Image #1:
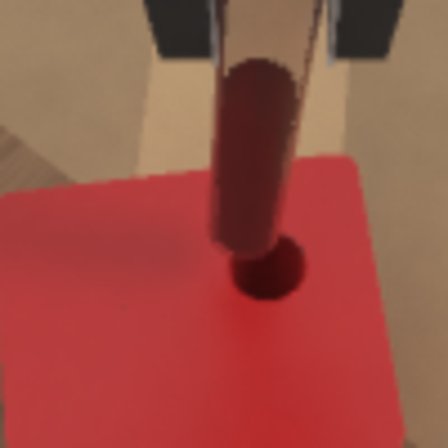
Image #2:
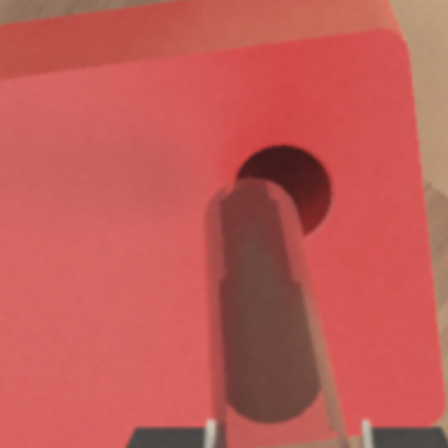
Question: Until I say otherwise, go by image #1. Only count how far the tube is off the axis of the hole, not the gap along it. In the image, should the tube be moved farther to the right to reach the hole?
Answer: Yes

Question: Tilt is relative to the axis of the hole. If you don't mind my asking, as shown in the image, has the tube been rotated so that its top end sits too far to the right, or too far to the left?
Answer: Its top end sits 4° too far to the right.

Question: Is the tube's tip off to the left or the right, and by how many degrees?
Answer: The left, 4°

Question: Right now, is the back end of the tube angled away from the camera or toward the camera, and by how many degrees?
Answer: Toward the camera, 3 degrees

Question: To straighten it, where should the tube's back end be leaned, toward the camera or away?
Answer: It should be leaned away from the camera.

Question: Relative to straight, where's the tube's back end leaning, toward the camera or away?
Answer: It's leaning toward the camera.
